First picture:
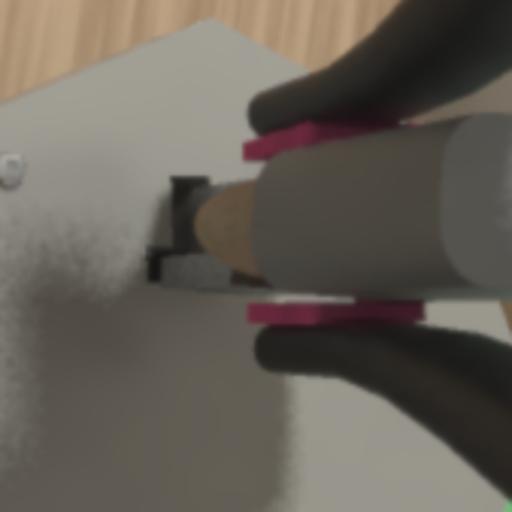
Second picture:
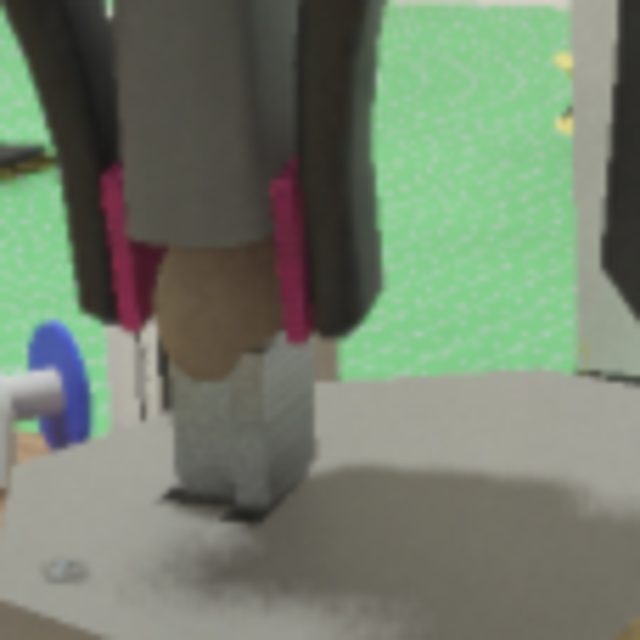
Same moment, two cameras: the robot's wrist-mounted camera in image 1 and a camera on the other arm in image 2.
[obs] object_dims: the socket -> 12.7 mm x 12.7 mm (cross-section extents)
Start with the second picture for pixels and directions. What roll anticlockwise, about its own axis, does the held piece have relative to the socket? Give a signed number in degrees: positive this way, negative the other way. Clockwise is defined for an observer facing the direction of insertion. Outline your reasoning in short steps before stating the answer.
Across its tip, its midline runs from [195, 486] to [284, 498]
Matched to the socket, that would run from [194, 487] to [285, 496]
So it's rolled about 5° clockwise
Answer: -5
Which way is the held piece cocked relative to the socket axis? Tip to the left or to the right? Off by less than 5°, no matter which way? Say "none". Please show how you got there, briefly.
Tip at [239, 492]
30 mm back along its center line: [225, 207]
If it were straight, that would be at [227, 203]
The difference has a component of 2.2 px to the left
At about 10.21 px/mm, that's 2.2 / 10.21 = 0.2 mm
Its rear end leans asin(0.2 / 30) = 0° that way
Answer: none
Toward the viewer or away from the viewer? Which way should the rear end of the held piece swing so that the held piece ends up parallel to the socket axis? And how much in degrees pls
Away, 3°
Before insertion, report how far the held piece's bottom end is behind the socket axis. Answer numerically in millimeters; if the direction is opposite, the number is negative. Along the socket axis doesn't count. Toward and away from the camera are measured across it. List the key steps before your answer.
The second picture: tip at [239, 492], socket at [222, 497]
The first picture: tip at [200, 242], socket at [191, 229]
Let g be the gap along the axis, d the offset away from the second picture's camera, and s the offset to the right in the second picture
s ≈ 1.7 mm
In the second picture it looks 0.5 mm out along the axis: 0.94 g + 0.34 d = 0.5
In the first picture it looks 0.8 mm out along the axis: 0.54 g + 0.82 d + 0.21 s = 0.8
Solving: g = 0.4 mm, d = 0.2 mm
Answer: 0.2
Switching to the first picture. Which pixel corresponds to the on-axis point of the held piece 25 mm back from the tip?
[324, 229]
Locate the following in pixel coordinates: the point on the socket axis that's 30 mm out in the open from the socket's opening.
[355, 208]
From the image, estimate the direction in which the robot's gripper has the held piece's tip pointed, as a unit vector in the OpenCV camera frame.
[-0.32, 0.04, 0.95]
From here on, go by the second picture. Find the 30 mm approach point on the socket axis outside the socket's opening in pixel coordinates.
[210, 209]
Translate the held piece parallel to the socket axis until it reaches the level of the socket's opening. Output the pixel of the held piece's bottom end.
[239, 496]
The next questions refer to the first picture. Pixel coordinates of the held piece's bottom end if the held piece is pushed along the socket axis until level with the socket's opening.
[198, 242]
